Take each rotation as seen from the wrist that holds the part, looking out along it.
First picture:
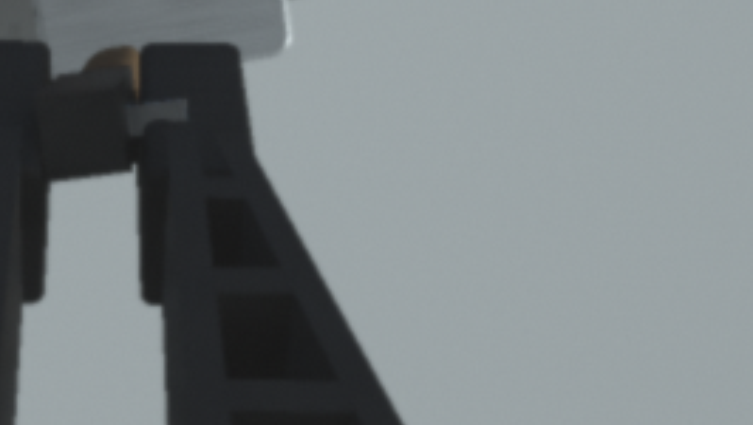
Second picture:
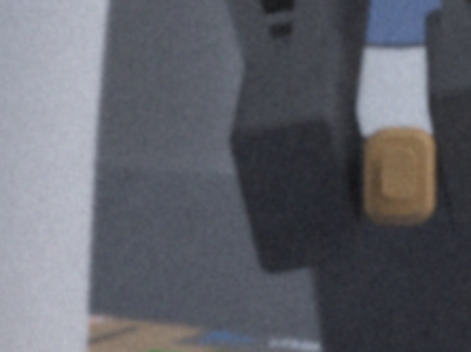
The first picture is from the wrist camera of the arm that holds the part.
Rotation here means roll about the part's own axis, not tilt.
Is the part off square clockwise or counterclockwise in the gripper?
counterclockwise
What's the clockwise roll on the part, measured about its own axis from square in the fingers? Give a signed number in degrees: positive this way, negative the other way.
-9
